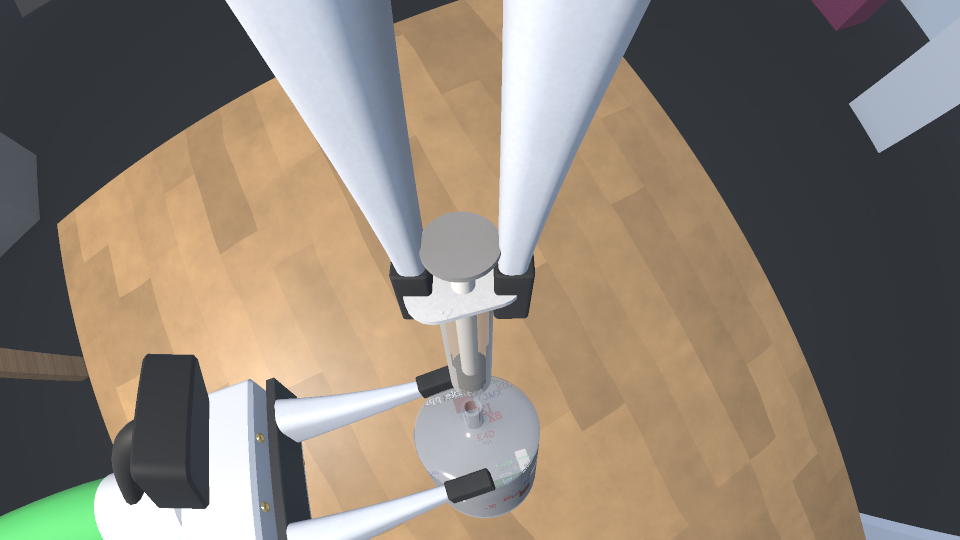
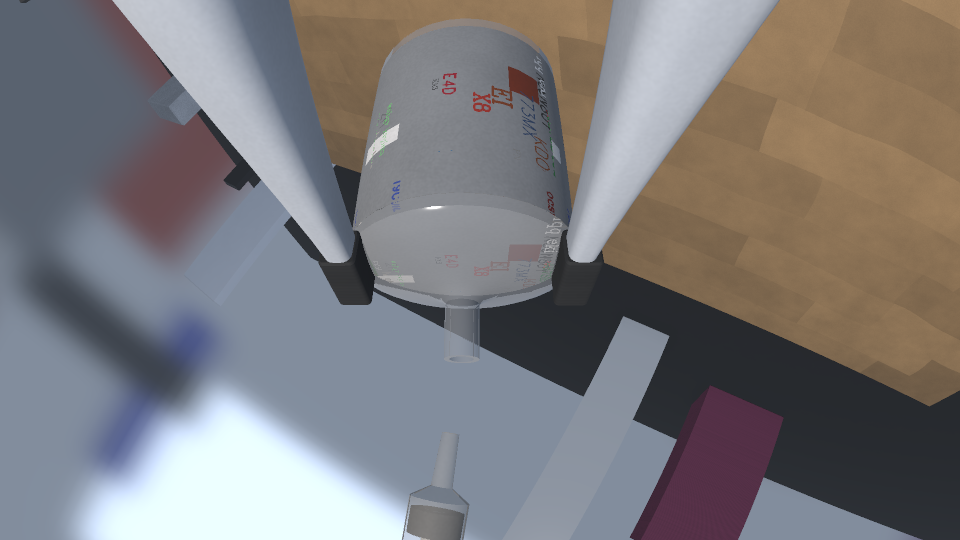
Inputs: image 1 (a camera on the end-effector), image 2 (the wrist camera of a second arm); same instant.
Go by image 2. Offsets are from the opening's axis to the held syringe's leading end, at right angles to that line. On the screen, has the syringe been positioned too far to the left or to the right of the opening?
It has been positioned too far to the left.
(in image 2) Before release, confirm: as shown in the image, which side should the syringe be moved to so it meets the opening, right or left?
Right
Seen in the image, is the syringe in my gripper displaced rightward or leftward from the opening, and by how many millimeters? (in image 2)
Leftward, 2 mm
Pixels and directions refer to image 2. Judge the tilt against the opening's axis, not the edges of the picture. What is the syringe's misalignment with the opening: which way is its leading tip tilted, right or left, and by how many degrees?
Right, 9 degrees
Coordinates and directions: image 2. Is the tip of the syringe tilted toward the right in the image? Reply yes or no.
yes
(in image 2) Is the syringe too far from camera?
Yes
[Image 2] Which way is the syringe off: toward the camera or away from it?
Away from the camera, 1 mm.
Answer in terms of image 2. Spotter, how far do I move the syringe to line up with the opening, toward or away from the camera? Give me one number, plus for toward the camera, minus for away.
+1 mm
